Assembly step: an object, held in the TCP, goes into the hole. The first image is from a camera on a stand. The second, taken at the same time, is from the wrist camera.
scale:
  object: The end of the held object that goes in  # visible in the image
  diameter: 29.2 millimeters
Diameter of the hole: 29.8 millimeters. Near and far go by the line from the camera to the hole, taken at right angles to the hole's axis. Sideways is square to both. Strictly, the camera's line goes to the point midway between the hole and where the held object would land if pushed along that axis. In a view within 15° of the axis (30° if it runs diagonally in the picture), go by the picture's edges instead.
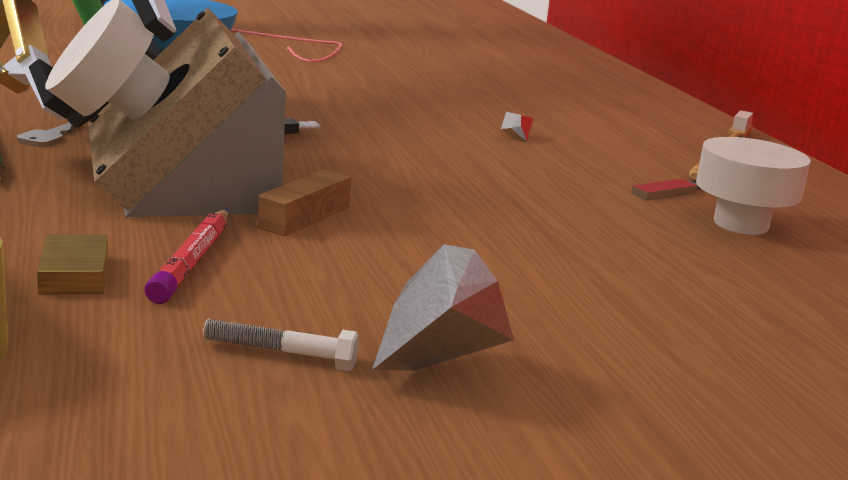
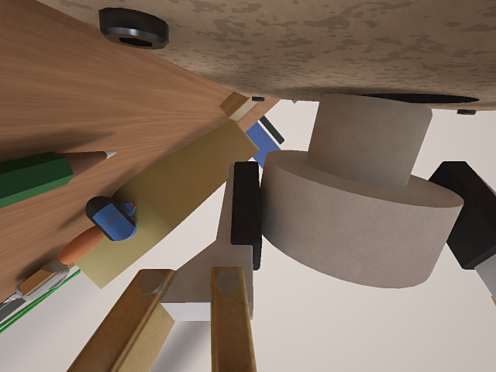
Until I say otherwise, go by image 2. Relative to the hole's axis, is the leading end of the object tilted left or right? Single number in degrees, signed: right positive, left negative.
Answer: 5.5
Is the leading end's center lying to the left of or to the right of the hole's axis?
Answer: left
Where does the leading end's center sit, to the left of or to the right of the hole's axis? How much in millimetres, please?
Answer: left, 8.6 mm
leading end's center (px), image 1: x=151, y=96
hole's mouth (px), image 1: x=167, y=85
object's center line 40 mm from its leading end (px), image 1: x=83, y=44
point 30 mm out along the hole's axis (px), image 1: x=121, y=42
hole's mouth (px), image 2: x=408, y=99
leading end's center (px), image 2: x=373, y=102
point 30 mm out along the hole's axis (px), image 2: x=385, y=200
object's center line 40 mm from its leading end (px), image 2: x=335, y=227
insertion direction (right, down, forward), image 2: [0.07, -0.96, -0.28]
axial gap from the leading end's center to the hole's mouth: 1.5 mm
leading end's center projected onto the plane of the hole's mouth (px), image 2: x=374, y=96
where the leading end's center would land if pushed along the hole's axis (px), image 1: x=153, y=98
